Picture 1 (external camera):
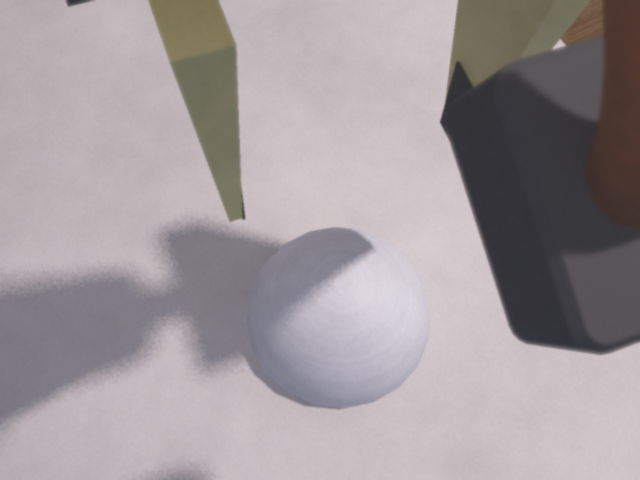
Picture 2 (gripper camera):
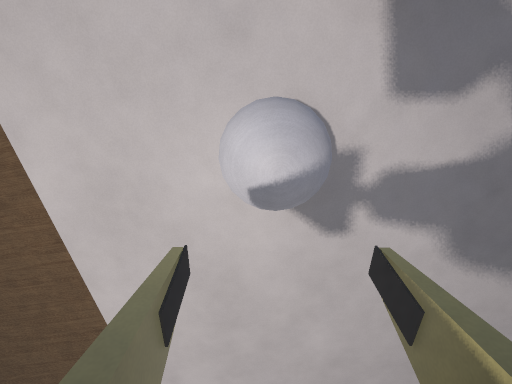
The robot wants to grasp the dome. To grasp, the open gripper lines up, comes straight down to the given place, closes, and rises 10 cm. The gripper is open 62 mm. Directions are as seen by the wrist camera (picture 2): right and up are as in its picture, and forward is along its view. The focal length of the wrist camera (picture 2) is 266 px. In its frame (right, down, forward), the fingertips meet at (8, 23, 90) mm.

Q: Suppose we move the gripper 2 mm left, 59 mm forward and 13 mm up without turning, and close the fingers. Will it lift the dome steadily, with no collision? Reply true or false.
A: false

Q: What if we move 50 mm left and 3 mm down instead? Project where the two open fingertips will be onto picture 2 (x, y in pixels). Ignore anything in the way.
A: (40, 268) and (224, 268)

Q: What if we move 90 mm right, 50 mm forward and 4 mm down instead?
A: (384, 242) and (500, 242)
